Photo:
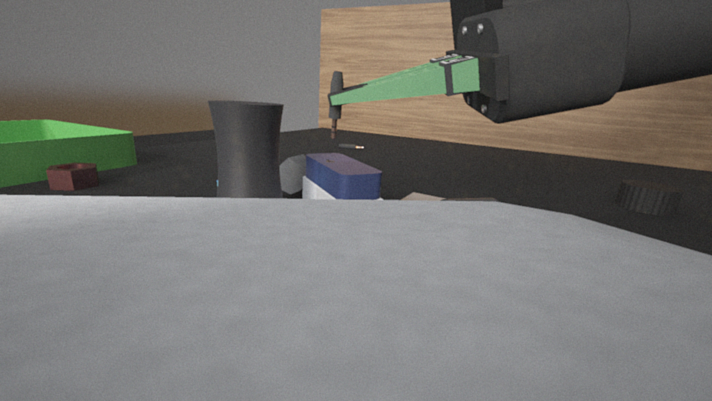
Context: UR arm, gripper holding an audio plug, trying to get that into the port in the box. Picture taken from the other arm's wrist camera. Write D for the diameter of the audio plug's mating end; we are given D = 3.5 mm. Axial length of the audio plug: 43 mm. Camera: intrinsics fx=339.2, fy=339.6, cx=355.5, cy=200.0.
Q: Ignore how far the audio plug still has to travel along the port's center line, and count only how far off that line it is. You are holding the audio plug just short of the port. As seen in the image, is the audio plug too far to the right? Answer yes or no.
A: Yes
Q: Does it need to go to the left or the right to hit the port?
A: left
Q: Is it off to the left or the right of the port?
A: right
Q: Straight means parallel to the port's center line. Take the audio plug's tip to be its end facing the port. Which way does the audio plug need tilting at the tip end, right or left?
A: Right
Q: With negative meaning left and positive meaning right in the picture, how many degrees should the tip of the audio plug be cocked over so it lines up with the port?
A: 2°
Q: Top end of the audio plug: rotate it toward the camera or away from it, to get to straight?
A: Away
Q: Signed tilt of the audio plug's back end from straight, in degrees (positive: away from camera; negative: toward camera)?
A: -8°
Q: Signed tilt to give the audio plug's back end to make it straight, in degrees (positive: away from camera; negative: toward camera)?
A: +8°
